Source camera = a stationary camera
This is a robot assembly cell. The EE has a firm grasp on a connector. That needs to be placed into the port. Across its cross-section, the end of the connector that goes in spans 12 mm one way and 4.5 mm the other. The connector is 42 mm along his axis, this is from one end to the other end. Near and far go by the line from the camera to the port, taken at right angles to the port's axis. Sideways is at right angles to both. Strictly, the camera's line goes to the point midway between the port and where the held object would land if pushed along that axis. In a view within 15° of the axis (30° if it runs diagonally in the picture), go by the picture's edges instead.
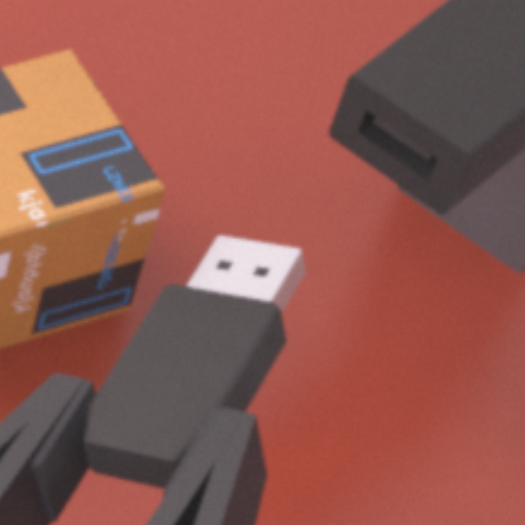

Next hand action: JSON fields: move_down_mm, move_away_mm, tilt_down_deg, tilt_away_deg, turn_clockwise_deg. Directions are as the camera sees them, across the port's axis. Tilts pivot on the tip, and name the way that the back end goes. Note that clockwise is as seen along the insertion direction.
{"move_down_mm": 0.1, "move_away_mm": 0.1, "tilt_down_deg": -15, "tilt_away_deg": 5, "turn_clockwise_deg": 21}

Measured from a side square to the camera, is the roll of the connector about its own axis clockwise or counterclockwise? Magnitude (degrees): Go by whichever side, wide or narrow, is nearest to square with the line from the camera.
29° counterclockwise
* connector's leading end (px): [262, 253]
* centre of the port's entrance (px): [397, 145]
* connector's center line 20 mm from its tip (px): [201, 352]
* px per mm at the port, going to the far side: 4.8
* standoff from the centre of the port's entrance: 30 mm
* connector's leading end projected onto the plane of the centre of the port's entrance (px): [397, 144]
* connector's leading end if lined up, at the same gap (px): [262, 253]
